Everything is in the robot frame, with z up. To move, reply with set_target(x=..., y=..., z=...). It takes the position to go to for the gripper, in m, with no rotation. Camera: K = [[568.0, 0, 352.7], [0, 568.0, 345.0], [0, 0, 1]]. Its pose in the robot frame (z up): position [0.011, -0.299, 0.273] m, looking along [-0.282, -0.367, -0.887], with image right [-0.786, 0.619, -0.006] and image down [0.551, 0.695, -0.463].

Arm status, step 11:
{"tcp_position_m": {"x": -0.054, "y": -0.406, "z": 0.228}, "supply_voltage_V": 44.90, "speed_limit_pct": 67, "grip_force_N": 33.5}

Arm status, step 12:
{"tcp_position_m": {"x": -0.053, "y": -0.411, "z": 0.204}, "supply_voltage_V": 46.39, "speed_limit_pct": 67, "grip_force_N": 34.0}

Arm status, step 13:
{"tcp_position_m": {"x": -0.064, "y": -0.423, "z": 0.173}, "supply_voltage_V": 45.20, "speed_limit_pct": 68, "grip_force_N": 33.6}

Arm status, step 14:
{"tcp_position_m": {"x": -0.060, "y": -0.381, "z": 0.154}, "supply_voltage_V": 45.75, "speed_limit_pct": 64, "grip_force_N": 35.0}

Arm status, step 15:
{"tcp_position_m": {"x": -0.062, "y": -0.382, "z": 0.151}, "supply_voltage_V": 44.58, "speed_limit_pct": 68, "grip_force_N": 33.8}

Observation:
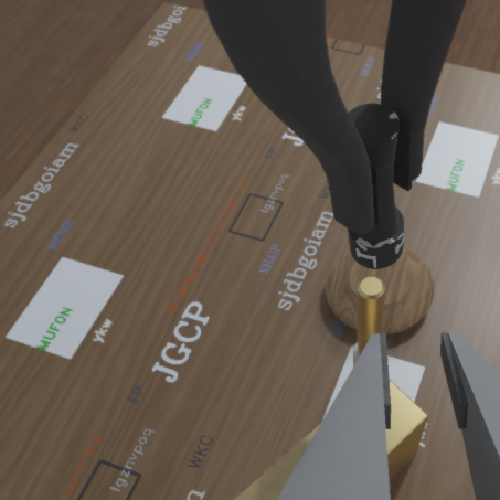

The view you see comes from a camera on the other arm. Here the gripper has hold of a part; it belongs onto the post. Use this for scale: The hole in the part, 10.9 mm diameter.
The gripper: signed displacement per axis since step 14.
{"x": -0.002, "y": -0.001, "z": -0.003}
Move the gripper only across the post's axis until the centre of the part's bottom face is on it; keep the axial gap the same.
set_target(x=-0.062, y=-0.383, z=0.151)
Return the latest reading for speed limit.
68%
